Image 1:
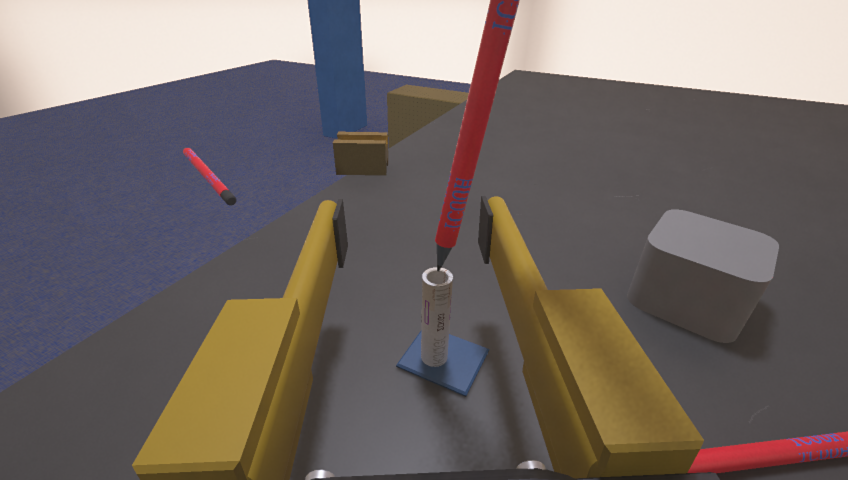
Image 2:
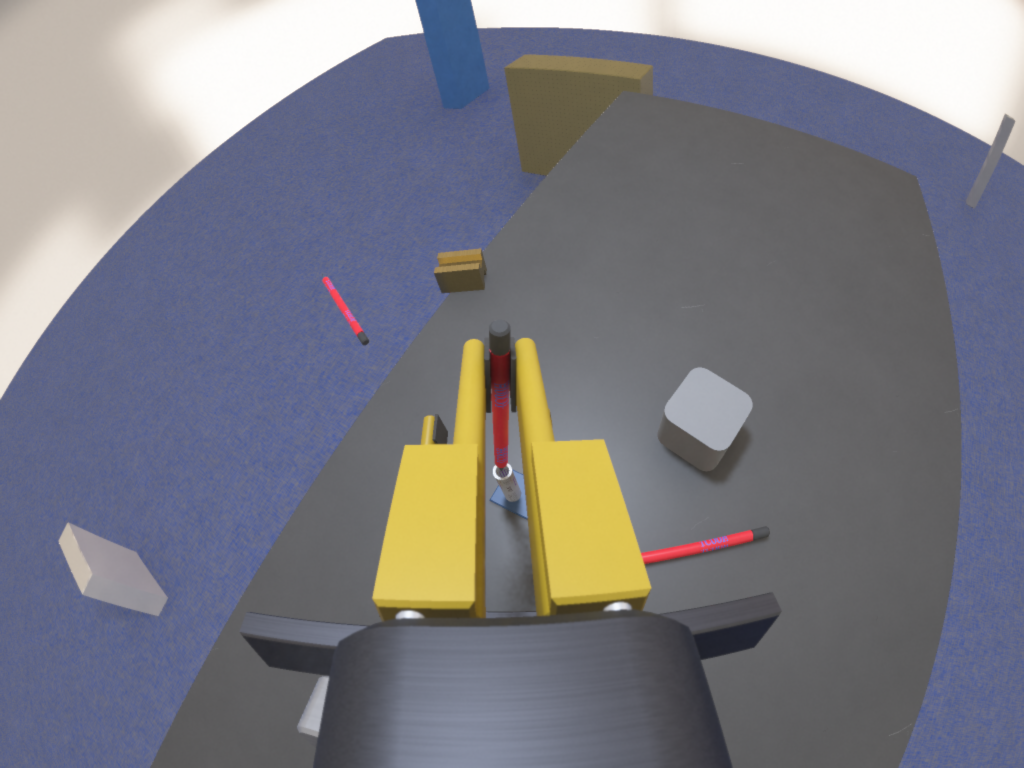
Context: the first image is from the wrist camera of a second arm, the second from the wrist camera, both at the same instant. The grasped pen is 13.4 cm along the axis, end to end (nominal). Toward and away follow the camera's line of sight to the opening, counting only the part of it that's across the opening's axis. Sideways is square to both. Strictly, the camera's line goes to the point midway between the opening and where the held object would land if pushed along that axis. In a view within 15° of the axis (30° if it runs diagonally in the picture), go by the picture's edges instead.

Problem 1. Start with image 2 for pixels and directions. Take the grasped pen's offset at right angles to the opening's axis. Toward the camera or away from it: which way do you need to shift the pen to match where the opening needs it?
Away
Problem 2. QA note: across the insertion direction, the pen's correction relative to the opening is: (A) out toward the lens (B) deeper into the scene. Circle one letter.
B
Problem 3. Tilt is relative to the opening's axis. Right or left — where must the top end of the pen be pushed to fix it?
It must be pushed to the left.
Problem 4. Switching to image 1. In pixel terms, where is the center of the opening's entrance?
(437, 276)
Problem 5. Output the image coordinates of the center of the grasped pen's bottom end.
(438, 271)
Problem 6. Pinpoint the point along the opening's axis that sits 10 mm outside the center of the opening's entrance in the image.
(438, 255)
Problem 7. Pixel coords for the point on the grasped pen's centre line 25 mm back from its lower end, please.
(452, 213)
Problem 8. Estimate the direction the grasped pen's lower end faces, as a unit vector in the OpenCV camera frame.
[-0.18, 0.83, 0.52]
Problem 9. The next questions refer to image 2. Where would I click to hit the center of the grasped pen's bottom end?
(501, 470)
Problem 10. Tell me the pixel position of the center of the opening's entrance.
(502, 470)
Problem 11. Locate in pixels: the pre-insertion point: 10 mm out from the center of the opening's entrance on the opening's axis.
(499, 464)
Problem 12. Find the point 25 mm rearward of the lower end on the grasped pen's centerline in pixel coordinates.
(501, 453)
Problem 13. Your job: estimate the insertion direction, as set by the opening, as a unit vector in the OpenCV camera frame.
[0.15, 0.53, 0.84]
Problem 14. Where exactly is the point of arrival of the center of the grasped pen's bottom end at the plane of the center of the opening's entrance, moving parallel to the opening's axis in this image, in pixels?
(502, 472)
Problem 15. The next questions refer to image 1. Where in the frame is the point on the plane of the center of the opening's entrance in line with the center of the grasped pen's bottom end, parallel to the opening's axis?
(437, 278)
